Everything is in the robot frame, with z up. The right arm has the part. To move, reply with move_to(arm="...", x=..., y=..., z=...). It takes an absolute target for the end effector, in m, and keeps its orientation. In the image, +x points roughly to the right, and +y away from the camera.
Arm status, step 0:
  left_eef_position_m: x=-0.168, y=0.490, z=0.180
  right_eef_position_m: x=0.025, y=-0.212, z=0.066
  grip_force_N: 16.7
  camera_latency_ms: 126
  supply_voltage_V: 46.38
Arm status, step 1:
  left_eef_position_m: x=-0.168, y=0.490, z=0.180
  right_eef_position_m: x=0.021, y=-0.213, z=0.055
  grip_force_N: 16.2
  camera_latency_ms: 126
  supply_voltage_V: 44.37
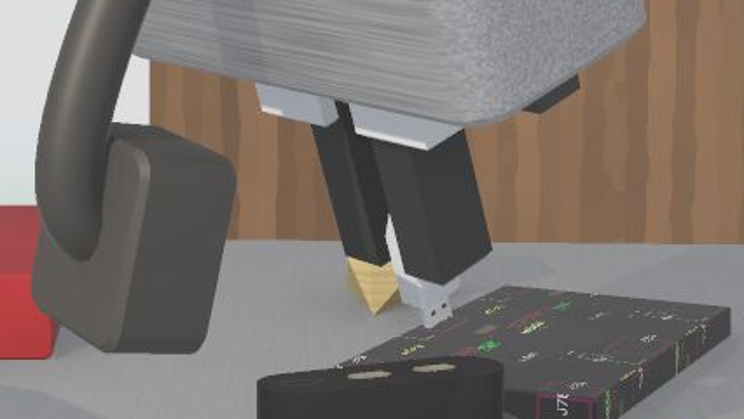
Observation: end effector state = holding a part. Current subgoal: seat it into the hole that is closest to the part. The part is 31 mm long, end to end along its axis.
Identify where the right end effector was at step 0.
x=0.025, y=-0.212, z=0.066
